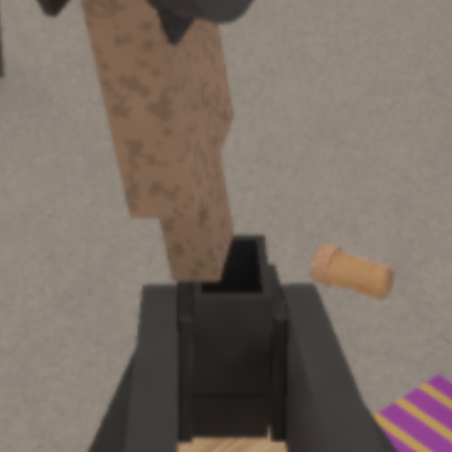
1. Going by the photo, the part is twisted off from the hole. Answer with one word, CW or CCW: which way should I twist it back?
CCW
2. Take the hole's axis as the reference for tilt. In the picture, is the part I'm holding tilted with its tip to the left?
No
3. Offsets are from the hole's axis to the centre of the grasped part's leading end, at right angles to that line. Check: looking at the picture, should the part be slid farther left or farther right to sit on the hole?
Farther right
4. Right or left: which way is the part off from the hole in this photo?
It's off to the left.
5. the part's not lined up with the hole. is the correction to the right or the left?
to the right
